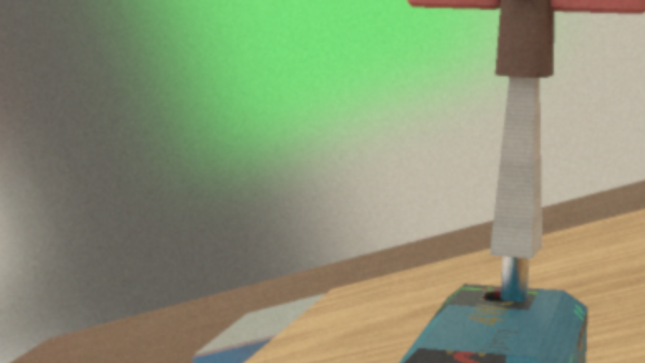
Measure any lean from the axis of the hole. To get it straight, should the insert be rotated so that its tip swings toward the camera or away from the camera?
Away from the camera

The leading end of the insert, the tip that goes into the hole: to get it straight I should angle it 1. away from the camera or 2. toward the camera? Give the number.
1

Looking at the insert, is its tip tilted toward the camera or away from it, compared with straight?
toward

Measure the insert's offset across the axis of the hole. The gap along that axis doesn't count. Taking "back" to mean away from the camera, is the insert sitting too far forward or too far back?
too far forward

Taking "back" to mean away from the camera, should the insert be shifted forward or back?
back

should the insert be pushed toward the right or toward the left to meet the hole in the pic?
toward the left

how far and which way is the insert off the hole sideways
2 mm right
